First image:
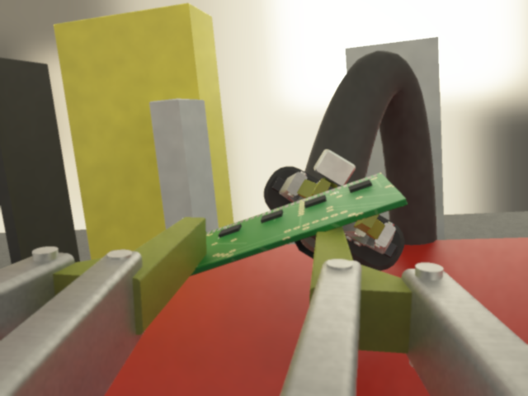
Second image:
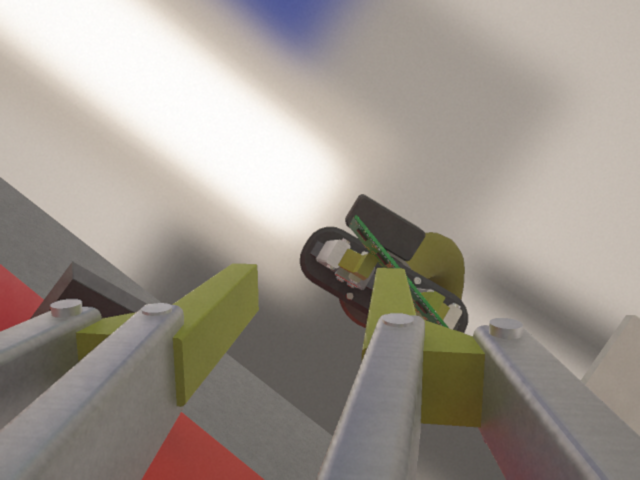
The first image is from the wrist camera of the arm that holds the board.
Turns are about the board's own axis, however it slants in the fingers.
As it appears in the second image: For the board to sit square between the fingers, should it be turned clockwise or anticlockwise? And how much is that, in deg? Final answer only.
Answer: Anticlockwise, 20°
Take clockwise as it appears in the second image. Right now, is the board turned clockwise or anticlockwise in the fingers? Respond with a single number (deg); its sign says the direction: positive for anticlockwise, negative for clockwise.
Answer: -20
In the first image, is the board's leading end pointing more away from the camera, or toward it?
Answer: Away
